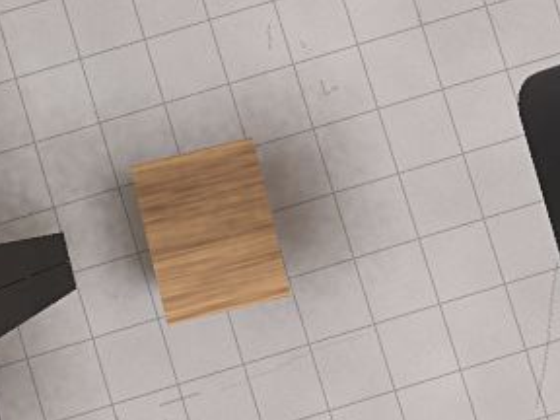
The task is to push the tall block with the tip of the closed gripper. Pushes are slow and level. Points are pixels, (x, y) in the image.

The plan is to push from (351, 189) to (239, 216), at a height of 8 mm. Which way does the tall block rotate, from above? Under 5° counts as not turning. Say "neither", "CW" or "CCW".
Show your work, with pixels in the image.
In the image, it goes mostly left.
The center of mass is at (209, 225).
The push's line passes through the center of mass.
Pushing left, through the center of mass, slides it with almost no turn.
Answer: neither
